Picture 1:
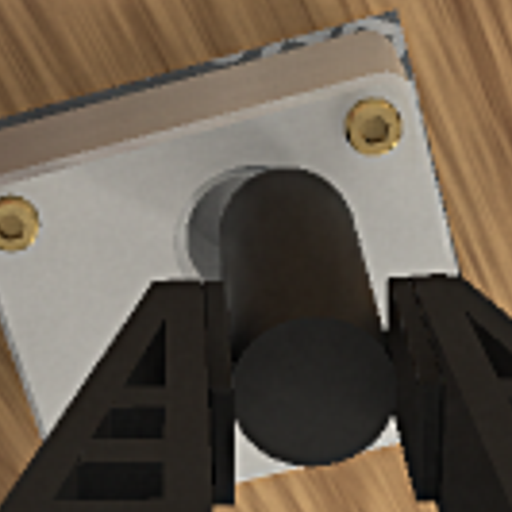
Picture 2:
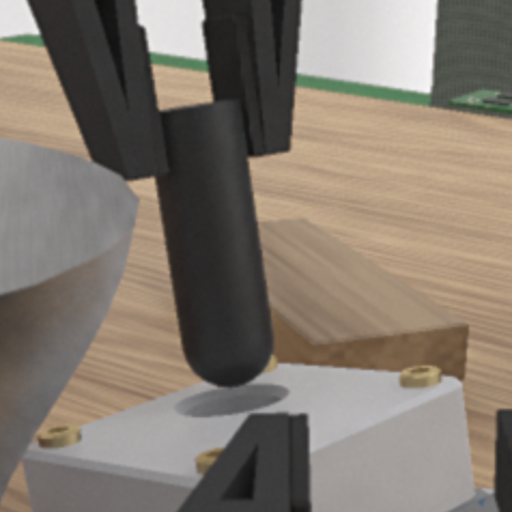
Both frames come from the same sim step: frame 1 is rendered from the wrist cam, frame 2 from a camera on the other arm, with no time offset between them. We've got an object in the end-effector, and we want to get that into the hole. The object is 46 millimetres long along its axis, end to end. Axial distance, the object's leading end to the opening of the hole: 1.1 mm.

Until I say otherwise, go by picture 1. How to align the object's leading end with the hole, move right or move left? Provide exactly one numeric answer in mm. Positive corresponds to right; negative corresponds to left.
-4
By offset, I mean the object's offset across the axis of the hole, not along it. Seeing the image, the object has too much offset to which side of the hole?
The right
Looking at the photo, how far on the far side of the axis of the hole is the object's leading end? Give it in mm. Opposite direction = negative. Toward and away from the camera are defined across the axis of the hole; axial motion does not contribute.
-4
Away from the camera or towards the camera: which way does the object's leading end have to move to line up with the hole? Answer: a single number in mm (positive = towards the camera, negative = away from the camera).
-4
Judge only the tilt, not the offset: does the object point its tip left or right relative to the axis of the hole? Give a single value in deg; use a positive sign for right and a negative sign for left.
0
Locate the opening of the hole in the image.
(254, 241)
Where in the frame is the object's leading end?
(282, 210)
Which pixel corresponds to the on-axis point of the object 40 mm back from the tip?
(309, 366)
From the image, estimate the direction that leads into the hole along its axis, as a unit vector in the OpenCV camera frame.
[0.01, -0.36, 0.93]
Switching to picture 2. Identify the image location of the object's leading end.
(234, 385)
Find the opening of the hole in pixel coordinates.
(231, 399)
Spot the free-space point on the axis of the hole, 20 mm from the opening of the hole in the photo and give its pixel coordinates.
(212, 277)
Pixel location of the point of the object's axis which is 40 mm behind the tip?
(197, 140)
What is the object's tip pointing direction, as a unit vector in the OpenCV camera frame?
[0.14, 0.97, 0.21]
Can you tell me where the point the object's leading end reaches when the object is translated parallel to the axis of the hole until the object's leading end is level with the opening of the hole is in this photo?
(235, 391)
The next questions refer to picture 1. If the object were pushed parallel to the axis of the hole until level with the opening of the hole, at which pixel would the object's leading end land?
(282, 207)
